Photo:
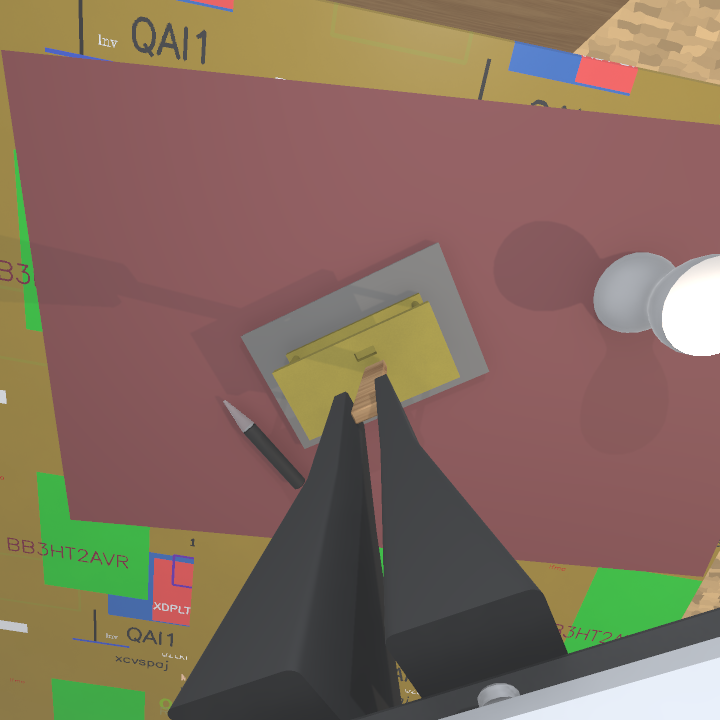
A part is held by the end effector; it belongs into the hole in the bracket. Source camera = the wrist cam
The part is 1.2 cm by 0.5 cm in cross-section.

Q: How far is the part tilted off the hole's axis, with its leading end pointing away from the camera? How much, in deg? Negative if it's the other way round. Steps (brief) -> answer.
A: If it were straight, the part would be seen about 18° from end-on
It's seen about 12° from end-on
Its tail end leans 18 - 12 = 6° toward the camera, so its leading end points away from the camera
Answer: 6
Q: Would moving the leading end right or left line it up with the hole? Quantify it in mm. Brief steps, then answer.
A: Leading end at (376, 367), hole at (365, 353)
Gap along the axis ≈ 1.9 mm
Pushed straight in, it lands at (376, 366)
Its miss has a component of 10.2 px right
Scale that way ≈ 1.72 px/mm
Offset = 10.2 / 1.72 = 5.9 mm
Answer: Left, 5.9 mm
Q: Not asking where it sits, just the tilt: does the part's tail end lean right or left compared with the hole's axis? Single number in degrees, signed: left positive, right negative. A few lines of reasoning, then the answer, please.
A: Leading end at (376, 367)
50 mm back along its center line: (371, 390)
If it were straight, that would be at (378, 400)
The difference has a component of 6.7 px left
At about 2.21 px/mm, that's 6.7 / 2.21 = 3.0 mm
Its tail end leans asin(3.0 / 50) = 3° that way, so its leading end points right
Answer: 3
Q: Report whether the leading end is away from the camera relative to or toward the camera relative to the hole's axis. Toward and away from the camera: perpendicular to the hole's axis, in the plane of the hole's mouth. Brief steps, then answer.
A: Leading end at (376, 367), hole at (365, 353)
Gap along the axis ≈ 1.9 mm
Pushed straight in, it lands at (376, 366)
Its miss has a component of 12.9 px away from the camera
Scale that way ≈ 1.65 px/mm
Offset = 12.9 / 1.65 = 7.8 mm
Answer: Away
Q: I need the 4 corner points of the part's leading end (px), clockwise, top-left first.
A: (366, 367), (383, 360), (386, 366), (369, 374)
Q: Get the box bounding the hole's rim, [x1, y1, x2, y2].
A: [353, 345, 377, 362]
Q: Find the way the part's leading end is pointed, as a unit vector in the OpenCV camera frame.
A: [0.08, -0.19, 0.98]
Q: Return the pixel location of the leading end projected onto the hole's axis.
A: (365, 354)
